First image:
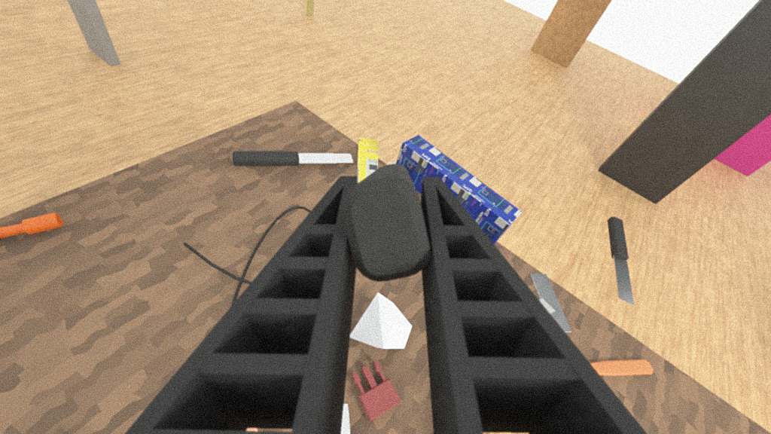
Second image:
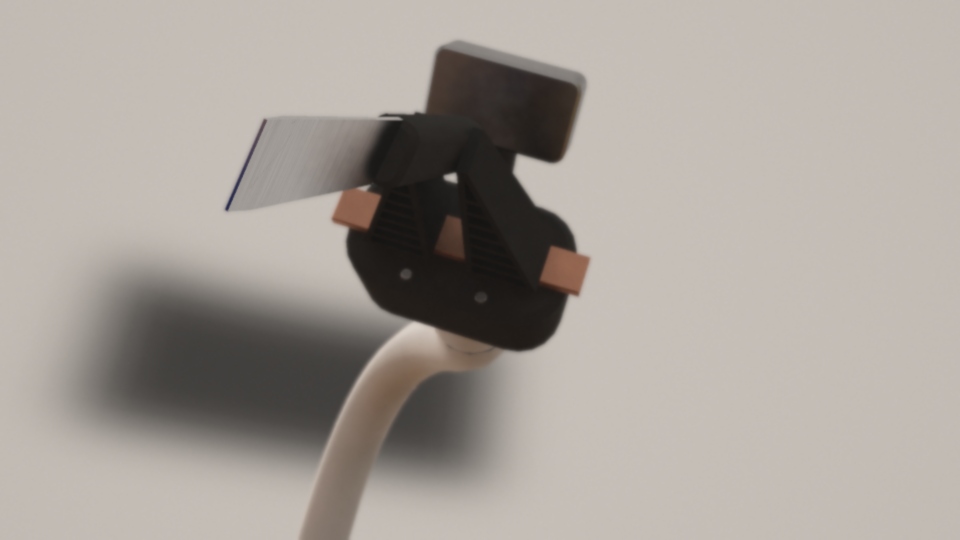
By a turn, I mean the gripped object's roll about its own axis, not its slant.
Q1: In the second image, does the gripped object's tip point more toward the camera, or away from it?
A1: Toward

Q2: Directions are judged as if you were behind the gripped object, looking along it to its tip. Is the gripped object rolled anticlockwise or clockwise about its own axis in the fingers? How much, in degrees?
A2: Anticlockwise, 13°
